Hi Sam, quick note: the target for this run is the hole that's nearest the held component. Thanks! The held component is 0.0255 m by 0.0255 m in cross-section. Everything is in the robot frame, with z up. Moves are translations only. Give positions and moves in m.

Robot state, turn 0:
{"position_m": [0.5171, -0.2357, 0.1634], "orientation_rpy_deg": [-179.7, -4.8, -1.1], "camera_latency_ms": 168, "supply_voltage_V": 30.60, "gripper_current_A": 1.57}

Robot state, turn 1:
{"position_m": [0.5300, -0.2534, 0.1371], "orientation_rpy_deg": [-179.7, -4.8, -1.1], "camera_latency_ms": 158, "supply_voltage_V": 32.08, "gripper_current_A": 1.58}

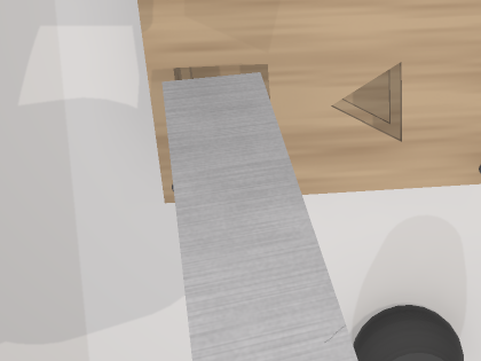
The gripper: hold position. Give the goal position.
[0.5300, -0.2534, 0.1371]
